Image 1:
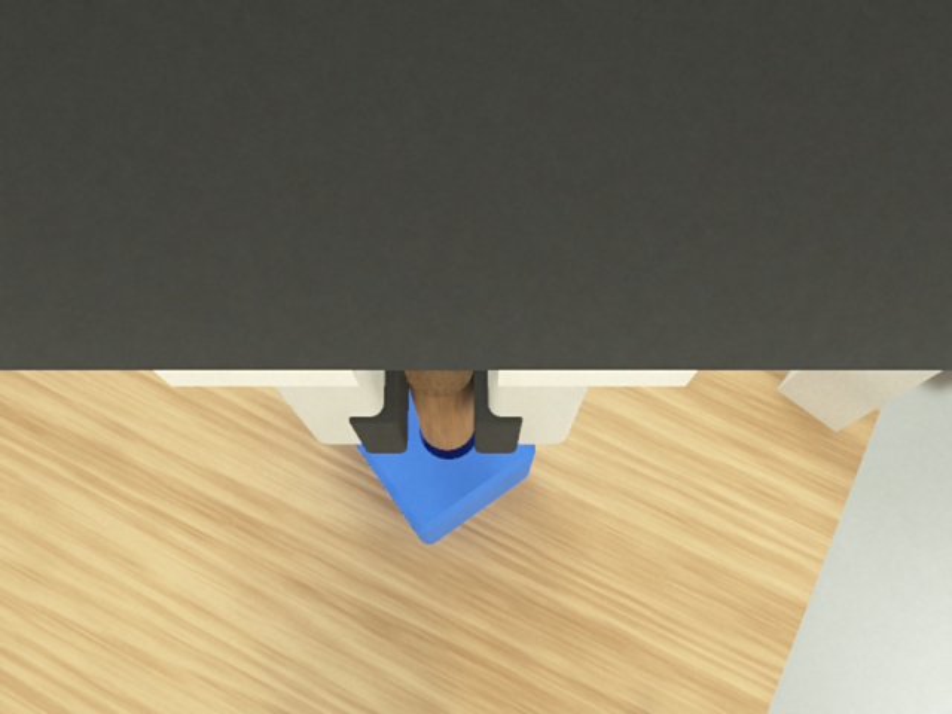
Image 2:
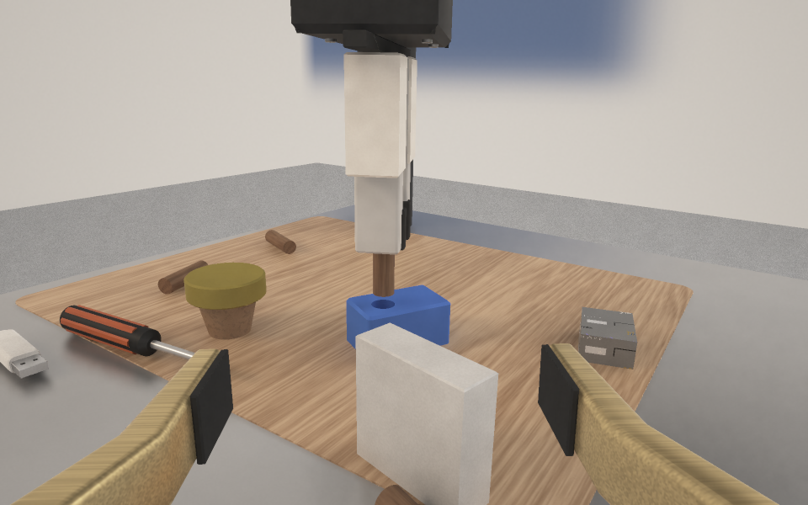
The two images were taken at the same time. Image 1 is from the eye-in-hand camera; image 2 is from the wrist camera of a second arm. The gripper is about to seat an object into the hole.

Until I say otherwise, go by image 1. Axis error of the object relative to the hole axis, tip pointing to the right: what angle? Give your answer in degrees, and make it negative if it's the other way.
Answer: 0
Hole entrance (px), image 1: [449, 430]
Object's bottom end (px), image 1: [447, 422]
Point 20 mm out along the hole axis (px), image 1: [445, 406]
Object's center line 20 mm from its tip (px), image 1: [443, 396]
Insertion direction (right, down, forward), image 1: [0.00, 0.30, 0.96]
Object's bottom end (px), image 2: [383, 292]
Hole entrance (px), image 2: [383, 304]
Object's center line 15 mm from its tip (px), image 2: [383, 266]
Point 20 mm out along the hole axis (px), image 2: [383, 268]
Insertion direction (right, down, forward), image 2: [-0.02, 0.95, 0.30]
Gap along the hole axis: 6.4 mm
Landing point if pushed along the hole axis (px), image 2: [383, 304]
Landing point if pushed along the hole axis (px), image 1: [448, 429]

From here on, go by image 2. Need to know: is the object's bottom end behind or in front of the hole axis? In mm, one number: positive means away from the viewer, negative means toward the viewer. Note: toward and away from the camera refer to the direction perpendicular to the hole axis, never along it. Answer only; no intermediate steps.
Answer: 0.1

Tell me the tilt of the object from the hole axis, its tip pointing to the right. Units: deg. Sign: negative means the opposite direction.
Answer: 0
